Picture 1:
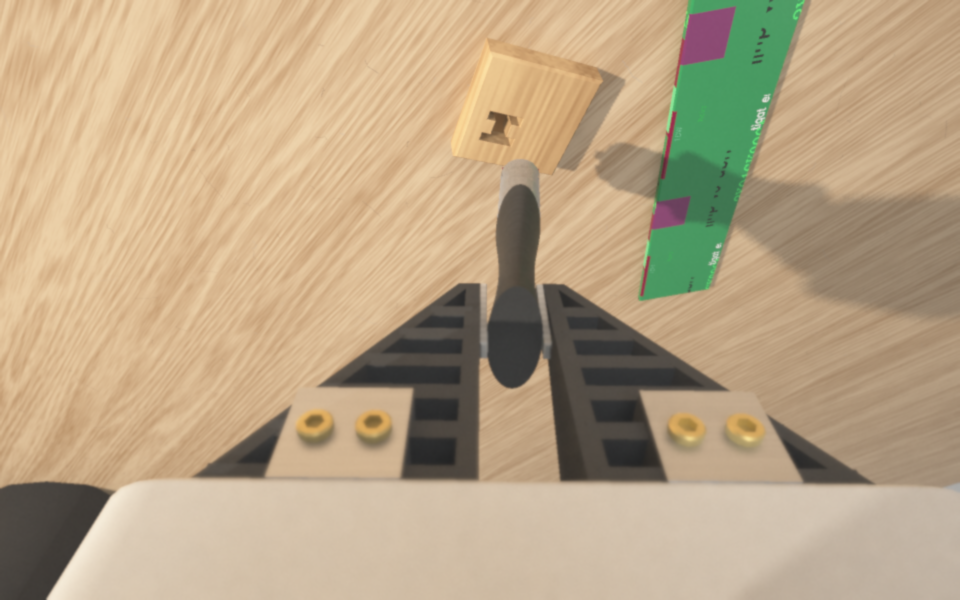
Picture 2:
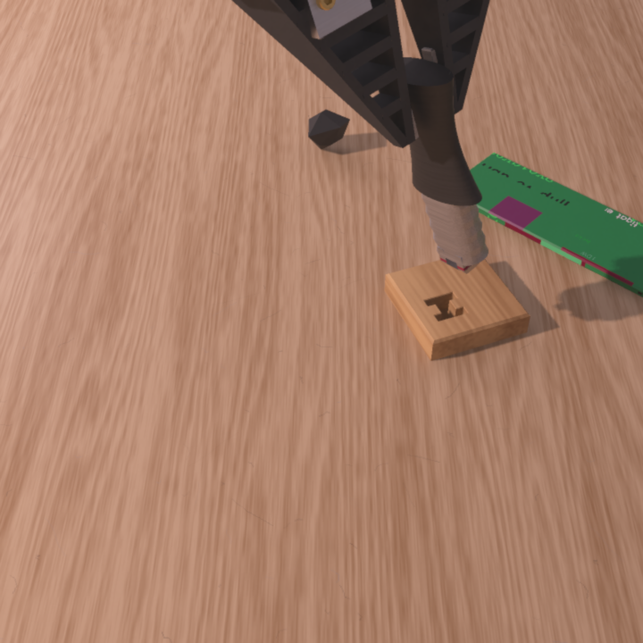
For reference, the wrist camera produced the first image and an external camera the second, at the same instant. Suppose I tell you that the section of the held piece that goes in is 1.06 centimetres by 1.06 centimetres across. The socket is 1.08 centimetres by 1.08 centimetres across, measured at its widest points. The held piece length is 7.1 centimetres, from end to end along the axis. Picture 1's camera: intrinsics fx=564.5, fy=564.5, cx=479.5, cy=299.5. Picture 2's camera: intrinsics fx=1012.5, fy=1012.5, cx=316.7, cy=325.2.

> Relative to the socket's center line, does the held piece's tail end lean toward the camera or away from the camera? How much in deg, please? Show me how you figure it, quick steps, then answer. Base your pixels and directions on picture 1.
Tip at (519, 177)
50 mm back along its center line: (516, 278)
If it were straight, that would be at (553, 311)
The difference has a component of 33.8 px toward the camera
At about 2.52 px/mm, that's 33.8 / 2.52 = 13.4 mm
Its tail end leans asin(13.4 / 50) = 16° that way, so its tip points away from the camera
Final answer: 16° toward
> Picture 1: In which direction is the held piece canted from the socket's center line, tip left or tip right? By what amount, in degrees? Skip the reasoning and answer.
7° right
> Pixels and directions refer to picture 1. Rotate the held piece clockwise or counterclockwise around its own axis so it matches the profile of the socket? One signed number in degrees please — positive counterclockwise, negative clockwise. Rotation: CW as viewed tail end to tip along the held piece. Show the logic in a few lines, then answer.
Across its tip, its midline runs from (511, 177) to (528, 178)
Matched to the socket, that would run from (512, 175) to (527, 180)
So it's rolled about 18° counterclockwise
Final answer: -18
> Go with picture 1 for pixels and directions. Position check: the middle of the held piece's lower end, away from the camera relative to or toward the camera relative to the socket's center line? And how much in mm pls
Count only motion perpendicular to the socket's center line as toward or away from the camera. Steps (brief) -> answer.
Picture 1: tip at (519, 177), socket at (500, 129)
Picture 2: tip at (466, 267), socket at (445, 306)
Let g be the gap along the axis, d the offset away from picture 1's camera, and s the offset to the right in picture 1
s ≈ 2.0 mm
In picture 1 it looks 14.7 mm out along the axis: 0.6 g + 0.8 d - 0.01 s = 14.7
In picture 2 it looks 13.2 mm out along the axis: 0.73 g - 0.3 d + 0.61 s = 13.2
Solving: g = 18.3 mm, d = 4.7 mm
Final answer: 4.7 mm away
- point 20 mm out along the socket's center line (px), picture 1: (511, 171)
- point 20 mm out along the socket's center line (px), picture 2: (451, 260)
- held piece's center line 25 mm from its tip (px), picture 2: (450, 204)
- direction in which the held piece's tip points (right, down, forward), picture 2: [0.29, 0.72, 0.63]
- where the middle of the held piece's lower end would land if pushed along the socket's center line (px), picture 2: (461, 308)
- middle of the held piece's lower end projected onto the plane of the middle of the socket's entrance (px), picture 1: (510, 140)
